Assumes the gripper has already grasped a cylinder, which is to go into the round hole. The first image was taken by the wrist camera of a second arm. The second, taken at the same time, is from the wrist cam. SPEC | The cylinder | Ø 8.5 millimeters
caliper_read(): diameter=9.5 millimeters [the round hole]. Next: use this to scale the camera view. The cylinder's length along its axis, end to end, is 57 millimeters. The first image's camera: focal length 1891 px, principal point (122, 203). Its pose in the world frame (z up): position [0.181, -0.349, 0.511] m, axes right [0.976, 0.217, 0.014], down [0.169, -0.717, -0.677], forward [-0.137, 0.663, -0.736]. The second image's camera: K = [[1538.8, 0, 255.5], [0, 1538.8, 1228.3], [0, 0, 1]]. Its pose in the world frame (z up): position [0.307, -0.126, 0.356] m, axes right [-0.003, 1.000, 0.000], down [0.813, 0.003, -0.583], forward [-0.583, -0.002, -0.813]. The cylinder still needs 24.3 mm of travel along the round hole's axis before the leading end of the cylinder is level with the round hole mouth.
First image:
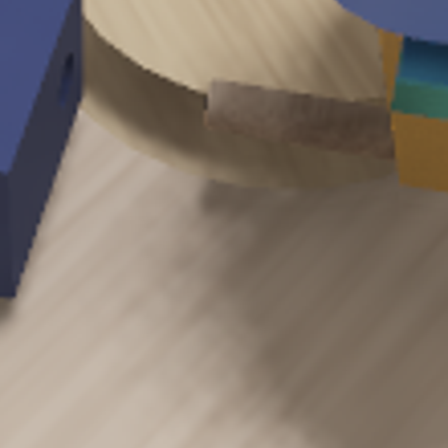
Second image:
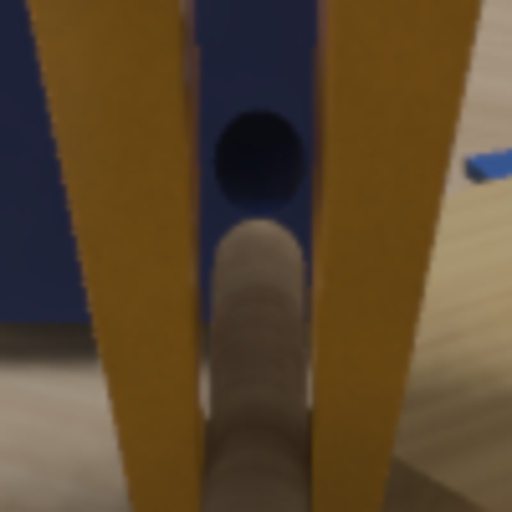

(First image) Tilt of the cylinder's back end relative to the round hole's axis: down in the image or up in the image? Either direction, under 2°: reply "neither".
neither
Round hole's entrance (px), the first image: (66, 80)
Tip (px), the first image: (208, 103)
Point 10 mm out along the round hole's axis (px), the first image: (124, 89)
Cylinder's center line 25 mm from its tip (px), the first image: (357, 128)
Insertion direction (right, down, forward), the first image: [-0.98, -0.17, 0.14]
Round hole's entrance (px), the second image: (259, 163)
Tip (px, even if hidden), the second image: (258, 268)
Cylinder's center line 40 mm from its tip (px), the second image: (255, 495)
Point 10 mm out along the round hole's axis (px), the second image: (259, 204)
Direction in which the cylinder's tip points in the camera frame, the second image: [0.01, -0.81, 0.58]
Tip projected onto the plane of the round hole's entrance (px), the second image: (259, 163)
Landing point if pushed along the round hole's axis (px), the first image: (66, 80)
